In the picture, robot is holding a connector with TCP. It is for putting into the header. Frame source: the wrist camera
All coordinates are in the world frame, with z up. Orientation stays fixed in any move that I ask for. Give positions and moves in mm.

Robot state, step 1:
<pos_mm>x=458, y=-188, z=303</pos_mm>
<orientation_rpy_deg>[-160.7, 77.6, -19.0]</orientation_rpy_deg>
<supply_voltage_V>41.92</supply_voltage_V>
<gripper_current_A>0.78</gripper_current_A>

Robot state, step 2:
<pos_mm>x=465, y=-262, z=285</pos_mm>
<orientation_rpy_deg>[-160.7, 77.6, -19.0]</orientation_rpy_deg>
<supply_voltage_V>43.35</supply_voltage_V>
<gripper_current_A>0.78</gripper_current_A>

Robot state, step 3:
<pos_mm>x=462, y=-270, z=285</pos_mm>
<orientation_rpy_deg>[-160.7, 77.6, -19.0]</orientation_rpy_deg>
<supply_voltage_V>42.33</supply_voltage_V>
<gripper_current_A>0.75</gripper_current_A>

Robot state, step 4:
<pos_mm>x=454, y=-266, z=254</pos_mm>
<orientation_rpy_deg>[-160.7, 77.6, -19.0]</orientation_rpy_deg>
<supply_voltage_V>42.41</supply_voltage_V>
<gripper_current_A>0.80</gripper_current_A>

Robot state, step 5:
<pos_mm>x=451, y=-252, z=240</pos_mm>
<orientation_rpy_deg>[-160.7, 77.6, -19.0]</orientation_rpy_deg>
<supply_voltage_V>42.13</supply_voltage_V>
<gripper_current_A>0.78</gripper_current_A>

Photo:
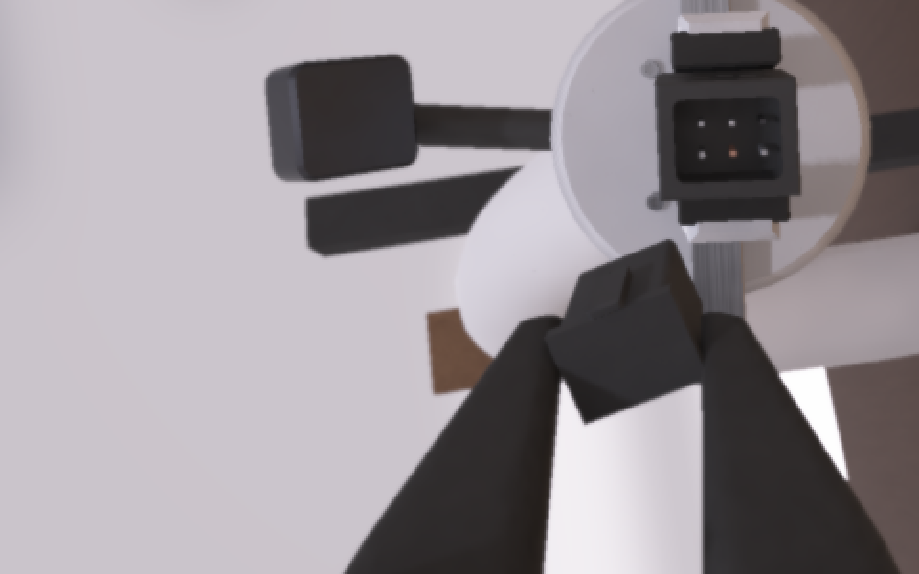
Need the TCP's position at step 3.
x=462, y=-270, z=285
